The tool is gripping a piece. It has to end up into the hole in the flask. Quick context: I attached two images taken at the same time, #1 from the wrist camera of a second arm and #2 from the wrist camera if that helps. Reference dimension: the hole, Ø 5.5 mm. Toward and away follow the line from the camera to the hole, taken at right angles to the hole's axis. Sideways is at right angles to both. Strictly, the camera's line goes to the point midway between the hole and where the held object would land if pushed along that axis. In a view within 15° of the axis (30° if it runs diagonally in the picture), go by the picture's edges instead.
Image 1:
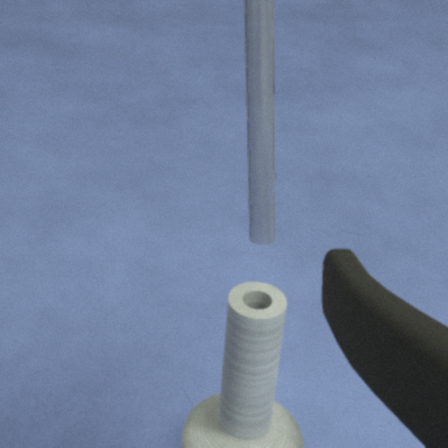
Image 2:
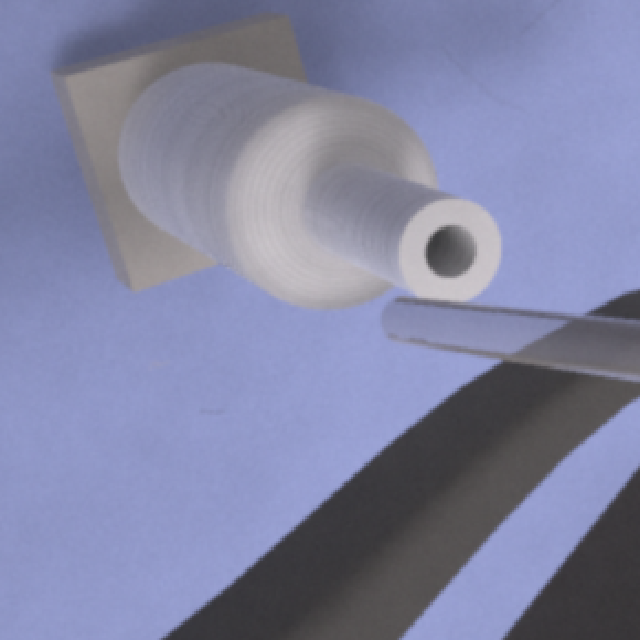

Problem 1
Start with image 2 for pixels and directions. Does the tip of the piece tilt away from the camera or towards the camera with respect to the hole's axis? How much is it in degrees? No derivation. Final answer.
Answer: towards, 2 degrees
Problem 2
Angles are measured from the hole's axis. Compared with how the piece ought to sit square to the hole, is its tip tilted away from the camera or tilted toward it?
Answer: Toward it
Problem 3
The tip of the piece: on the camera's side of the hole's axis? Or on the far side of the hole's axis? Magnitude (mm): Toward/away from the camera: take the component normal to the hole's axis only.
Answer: camera's side, 10.8 mm
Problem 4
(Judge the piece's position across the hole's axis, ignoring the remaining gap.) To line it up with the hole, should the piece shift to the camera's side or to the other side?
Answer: the other side
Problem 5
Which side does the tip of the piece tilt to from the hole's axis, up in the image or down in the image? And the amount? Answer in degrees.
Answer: down, 9 degrees
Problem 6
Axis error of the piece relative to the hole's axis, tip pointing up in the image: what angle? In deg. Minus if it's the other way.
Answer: -9
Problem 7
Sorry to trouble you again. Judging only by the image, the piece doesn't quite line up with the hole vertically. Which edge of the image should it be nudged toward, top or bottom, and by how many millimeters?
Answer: Top, 7.5 mm
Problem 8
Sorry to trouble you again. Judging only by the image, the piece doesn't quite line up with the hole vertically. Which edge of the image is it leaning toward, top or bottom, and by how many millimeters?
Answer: Bottom, 7.5 mm
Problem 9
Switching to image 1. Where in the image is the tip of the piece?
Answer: x=262, y=238
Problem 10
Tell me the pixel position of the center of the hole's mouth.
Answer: x=257, y=299
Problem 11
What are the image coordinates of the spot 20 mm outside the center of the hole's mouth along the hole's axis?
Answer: x=267, y=207
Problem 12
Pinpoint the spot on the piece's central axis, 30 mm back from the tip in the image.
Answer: x=260, y=45
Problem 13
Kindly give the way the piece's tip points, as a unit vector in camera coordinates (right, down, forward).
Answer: [0.06, 0.92, 0.38]
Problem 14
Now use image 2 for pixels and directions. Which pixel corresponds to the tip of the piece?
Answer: x=402, y=319
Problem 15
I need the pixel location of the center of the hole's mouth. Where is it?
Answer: x=451, y=251
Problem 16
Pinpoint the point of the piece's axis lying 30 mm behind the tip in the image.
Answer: x=582, y=343
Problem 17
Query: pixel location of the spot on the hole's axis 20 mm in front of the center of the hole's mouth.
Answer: x=532, y=285
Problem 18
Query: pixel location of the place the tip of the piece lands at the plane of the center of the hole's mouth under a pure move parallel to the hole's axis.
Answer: x=321, y=276
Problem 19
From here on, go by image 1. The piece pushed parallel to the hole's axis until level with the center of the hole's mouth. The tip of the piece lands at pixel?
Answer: x=251, y=348
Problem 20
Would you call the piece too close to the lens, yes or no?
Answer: Yes
